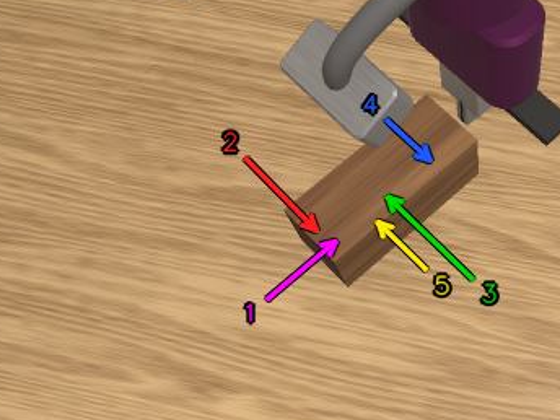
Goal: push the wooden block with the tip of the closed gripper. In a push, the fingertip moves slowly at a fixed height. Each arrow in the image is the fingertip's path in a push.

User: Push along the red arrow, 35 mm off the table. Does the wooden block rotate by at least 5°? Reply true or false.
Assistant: true
